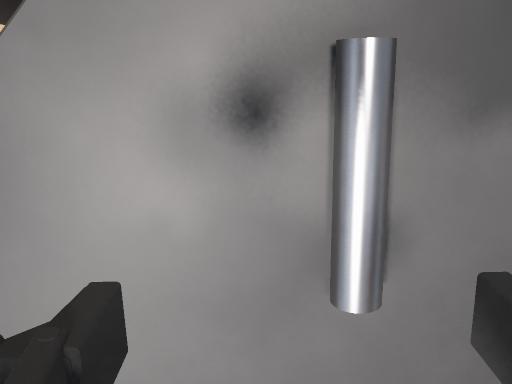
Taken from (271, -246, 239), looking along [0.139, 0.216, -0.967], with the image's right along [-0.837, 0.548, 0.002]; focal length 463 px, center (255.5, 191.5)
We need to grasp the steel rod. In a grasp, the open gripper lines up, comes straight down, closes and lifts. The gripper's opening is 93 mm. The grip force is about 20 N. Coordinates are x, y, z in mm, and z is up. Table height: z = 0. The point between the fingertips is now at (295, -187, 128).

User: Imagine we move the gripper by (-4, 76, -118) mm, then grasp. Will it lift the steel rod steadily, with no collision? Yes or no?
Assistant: No

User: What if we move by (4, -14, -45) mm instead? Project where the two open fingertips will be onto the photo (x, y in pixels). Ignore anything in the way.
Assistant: (126, 229) and (386, 222)

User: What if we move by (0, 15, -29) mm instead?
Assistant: (175, 305) and (453, 298)

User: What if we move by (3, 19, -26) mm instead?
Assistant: (172, 325) and (453, 318)

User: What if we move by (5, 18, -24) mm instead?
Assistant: (165, 330) and (450, 323)

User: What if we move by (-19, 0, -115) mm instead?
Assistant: (217, 180) and (402, 175)

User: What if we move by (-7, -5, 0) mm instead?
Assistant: (134, 288) and (488, 280)
